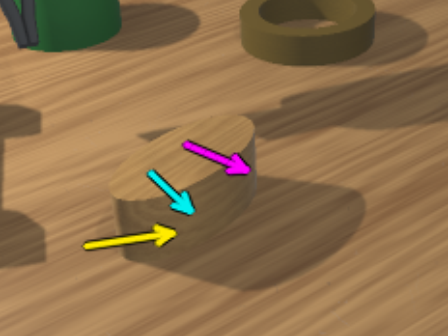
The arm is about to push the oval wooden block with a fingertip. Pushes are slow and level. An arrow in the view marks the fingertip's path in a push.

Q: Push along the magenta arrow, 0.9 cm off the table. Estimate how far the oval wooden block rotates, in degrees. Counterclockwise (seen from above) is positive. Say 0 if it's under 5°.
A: -21
